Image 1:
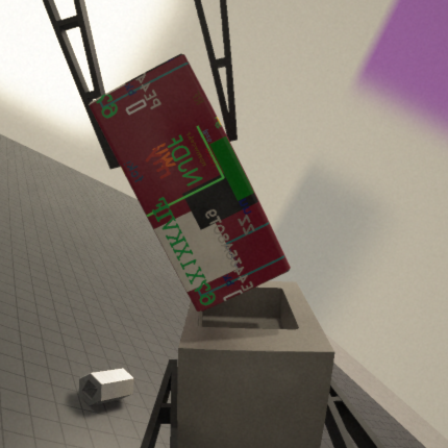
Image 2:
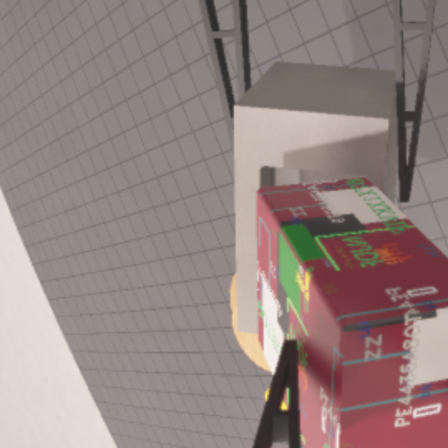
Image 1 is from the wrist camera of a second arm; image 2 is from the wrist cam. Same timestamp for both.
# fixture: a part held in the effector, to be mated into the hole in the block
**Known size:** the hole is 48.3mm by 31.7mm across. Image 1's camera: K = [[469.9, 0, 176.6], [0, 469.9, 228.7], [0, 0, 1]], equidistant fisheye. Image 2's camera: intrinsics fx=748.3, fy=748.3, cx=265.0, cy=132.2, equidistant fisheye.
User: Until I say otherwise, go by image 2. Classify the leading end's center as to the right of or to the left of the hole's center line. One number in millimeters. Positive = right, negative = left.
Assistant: 1.6
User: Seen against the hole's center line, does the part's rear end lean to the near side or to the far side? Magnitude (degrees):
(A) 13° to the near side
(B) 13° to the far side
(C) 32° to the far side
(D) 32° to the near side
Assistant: A
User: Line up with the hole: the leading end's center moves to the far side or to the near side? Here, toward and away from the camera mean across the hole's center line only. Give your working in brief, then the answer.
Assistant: Image 2: leading end at (311, 262), hole at (312, 246)
Image 1: leading end at (240, 270), hole at (245, 304)
Let g be the gap along the axis, d the offset away from image 2's camera, and s the offset to the right in image 2
s ≈ 1.6 mm
In image 2 it looks 3.9 mm out along the axis: 0.51 g + 0.86 d - 0.01 s = 3.9
In image 1 it looks 11.7 mm out along the axis: 0.95 g + 0.29 d + 0.08 s = 11.7
Solving: g = 13.2 mm, d = -3.3 mm
Final answer: far side
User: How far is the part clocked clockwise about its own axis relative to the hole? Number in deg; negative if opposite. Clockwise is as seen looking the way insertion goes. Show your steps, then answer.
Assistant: Across its leading end, its midline runs from (258, 268) to (363, 255)
Matched to the hole, that would run from (258, 268) to (363, 256)
So it's rolled about 1° counterclockwise
Final answer: -1
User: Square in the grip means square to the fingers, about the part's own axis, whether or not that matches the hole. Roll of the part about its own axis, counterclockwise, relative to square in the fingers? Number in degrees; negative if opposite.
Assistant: 0
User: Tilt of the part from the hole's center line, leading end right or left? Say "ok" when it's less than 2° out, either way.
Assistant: left
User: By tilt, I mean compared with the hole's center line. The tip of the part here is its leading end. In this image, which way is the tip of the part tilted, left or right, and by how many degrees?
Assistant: Left, 25 degrees
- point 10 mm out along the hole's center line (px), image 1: (247, 277)
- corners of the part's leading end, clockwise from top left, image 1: (203, 269), (271, 237), (290, 270), (199, 312)
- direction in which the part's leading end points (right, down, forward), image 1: [0.46, 0.88, 0.14]
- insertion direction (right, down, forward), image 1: [-0.02, 0.99, 0.15]
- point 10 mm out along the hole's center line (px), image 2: (304, 263)
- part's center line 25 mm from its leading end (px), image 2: (340, 307)
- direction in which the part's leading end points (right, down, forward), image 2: [-0.23, -0.29, 0.93]
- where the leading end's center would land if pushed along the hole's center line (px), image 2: (321, 240)
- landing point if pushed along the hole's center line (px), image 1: (238, 306)
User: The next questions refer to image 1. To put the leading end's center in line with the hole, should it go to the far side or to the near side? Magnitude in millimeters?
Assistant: 2.7 mm to the far side
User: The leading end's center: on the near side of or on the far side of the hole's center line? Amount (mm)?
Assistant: 2.7 mm to the near side
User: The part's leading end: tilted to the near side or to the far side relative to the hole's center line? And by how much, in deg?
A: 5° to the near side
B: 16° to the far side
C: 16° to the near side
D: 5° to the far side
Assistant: D
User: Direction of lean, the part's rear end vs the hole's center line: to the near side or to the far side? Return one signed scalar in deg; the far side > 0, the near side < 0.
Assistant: -5
